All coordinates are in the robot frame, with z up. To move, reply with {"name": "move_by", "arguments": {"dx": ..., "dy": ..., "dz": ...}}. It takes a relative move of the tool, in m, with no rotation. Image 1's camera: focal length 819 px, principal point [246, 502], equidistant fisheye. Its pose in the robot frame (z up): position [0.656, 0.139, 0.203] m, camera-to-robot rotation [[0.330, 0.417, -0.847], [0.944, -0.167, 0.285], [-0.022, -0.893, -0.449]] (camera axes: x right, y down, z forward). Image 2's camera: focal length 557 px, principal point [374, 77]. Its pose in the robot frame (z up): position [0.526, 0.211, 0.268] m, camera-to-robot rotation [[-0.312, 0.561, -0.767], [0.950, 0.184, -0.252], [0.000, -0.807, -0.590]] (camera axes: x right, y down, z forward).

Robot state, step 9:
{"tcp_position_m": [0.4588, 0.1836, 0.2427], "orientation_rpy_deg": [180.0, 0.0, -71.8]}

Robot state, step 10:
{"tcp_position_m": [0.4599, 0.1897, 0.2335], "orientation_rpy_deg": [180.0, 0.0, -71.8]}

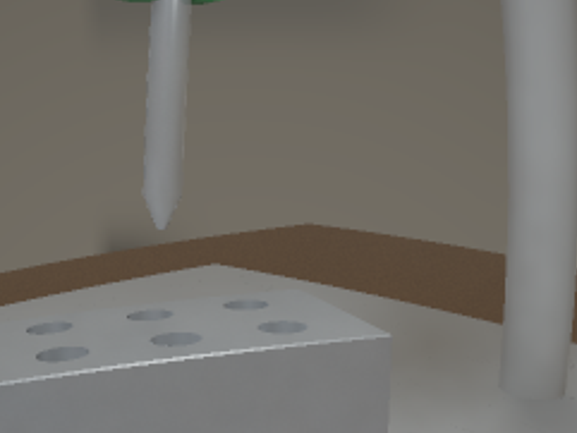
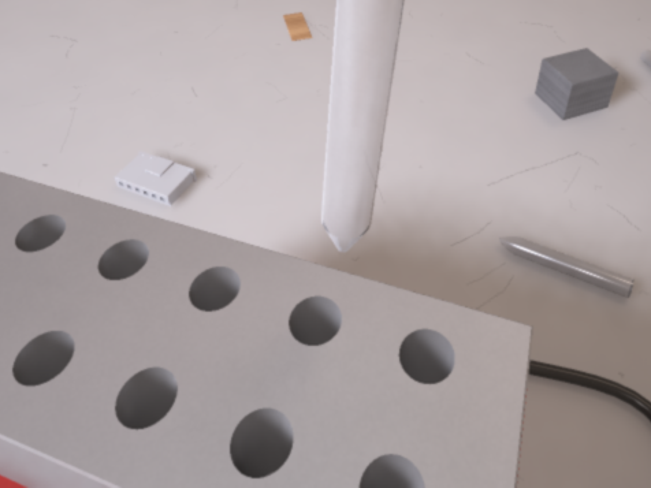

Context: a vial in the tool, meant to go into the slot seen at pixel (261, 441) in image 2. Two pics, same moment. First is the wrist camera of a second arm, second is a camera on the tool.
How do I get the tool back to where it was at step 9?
{"name": "move_by", "arguments": {"dx": -0.0011, "dy": -0.0061, "dz": 0.0092}}
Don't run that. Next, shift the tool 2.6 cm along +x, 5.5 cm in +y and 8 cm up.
{"name": "move_by", "arguments": {"dx": 0.0260, "dy": 0.0550, "dz": 0.0800}}
